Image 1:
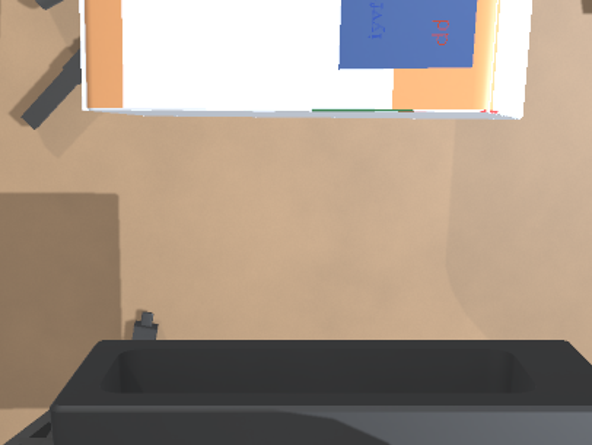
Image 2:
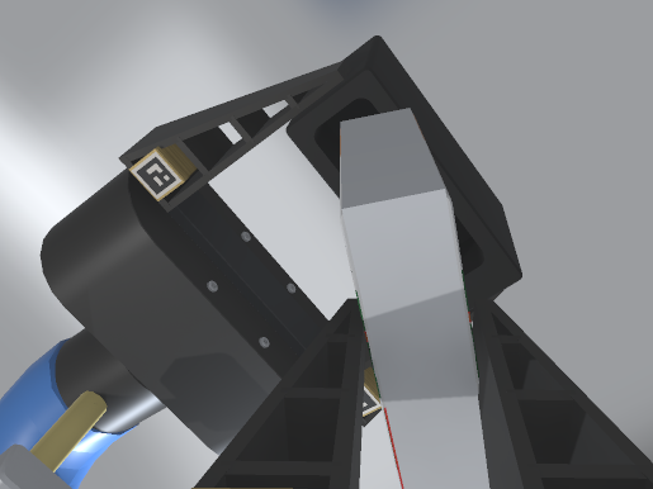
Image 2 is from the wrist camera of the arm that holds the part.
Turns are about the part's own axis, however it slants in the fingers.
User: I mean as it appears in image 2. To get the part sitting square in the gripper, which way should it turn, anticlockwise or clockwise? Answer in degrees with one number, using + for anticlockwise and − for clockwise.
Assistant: -11
